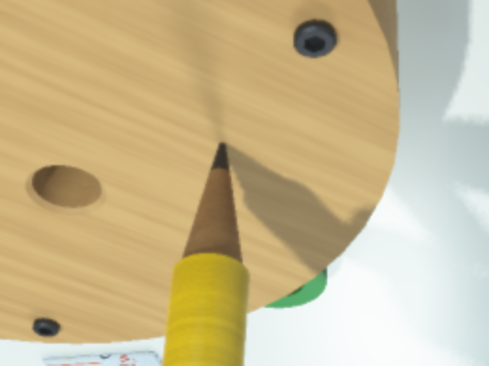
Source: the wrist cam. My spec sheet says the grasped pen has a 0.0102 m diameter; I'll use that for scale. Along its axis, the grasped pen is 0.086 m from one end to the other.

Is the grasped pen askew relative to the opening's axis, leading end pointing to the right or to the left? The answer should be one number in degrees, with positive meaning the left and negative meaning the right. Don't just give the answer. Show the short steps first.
Leading end at [222, 144]
30 mm back along its center line: [206, 326]
If it were straight, that would be at [206, 327]
The difference has a component of 0.9 px to the left
At about 7.86 px/mm, that's 0.9 / 7.86 = 0.1 mm
Its tail end leans asin(0.1 / 30) = 0° that way
=> 0

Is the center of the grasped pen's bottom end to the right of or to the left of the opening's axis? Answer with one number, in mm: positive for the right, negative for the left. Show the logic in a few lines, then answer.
Leading end at [222, 144], opening at [65, 191]
Gap along the axis ≈ 0.2 mm
Pushed straight in, it lands at [222, 143]
Its miss has a component of 148.6 px to the right
Scale that way ≈ 6.74 px/mm
Offset = 148.6 / 6.74 = 22.0 mm
=> +22.0

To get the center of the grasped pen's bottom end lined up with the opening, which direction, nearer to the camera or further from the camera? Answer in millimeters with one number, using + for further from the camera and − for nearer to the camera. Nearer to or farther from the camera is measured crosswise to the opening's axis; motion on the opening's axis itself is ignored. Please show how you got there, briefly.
Leading end at [222, 144], opening at [65, 191]
Gap along the axis ≈ 0.2 mm
Pushed straight in, it lands at [222, 143]
Its miss has a component of 67.8 px nearer to the camera
Scale that way ≈ 4.22 px/mm
Offset = 67.8 / 4.22 = 16.1 mm
=> +16.1
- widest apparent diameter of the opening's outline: 71 px
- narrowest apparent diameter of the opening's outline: 42 px
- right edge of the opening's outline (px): [100, 195]
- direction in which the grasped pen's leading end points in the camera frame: [0.11, -0.86, 0.49]
